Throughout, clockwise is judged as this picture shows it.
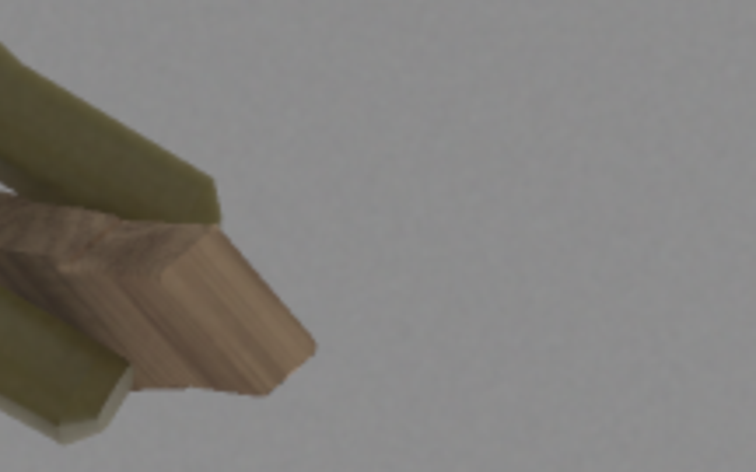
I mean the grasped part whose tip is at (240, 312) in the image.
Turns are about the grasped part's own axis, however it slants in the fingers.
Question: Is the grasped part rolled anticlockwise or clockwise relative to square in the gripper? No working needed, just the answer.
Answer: clockwise
